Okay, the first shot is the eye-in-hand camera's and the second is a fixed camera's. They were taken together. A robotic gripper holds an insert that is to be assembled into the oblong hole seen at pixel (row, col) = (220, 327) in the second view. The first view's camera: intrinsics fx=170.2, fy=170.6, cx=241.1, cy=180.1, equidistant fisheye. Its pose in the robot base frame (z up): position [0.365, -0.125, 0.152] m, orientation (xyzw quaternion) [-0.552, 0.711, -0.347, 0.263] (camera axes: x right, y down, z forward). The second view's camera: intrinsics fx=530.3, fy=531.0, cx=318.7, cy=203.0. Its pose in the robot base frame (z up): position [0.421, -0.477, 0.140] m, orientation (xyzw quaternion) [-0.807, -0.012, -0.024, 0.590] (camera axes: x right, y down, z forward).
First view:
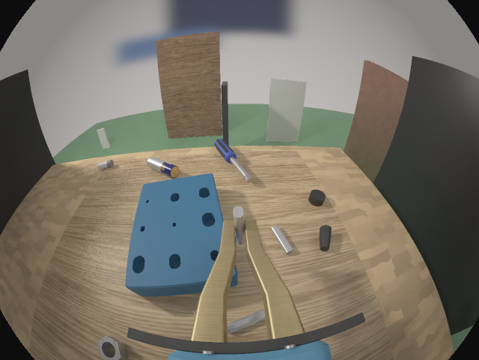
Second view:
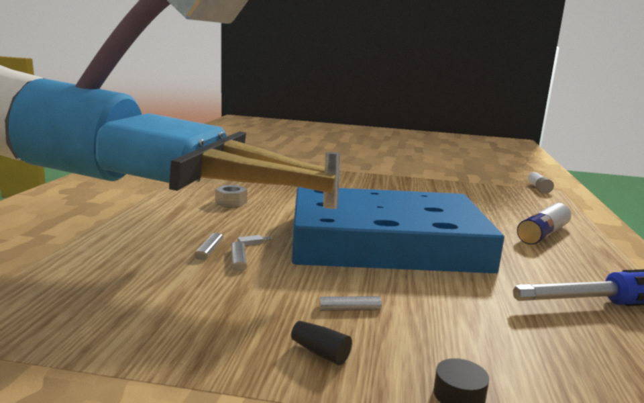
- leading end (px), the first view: (241, 239)
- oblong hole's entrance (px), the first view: (214, 255)
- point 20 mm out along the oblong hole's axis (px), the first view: (212, 244)
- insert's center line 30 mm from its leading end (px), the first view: (238, 217)
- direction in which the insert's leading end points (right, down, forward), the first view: [0.05, 0.76, 0.64]
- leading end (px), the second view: (330, 207)
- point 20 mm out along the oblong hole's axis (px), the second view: (328, 193)
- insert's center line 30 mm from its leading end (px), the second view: (332, 162)
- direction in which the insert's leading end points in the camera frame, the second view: [-0.04, 0.97, 0.24]
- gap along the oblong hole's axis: 17.5 mm
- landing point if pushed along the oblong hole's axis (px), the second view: (329, 232)
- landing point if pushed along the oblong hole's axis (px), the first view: (240, 249)

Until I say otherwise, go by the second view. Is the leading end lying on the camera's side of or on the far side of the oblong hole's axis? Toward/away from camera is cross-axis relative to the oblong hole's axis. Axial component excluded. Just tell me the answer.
camera's side

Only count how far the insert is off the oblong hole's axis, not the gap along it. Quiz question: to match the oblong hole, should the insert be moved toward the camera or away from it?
Away from it

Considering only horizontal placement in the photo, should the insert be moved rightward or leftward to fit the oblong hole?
It should be moved leftward.

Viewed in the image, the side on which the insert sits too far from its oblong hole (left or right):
Right

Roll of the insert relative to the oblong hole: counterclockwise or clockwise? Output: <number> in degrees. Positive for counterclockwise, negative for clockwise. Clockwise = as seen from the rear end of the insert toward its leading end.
-12

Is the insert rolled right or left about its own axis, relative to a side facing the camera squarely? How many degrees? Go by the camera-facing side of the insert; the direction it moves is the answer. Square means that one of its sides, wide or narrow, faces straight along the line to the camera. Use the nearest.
Can't tell exactly from this view: somewhere between 18 deg left and 14 deg right. I'd look again from closer, or from another side.

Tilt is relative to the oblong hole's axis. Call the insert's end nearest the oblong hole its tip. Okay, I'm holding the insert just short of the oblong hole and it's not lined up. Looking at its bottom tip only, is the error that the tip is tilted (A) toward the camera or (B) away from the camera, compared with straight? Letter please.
A

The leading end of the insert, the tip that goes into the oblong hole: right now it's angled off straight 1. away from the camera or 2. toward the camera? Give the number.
2
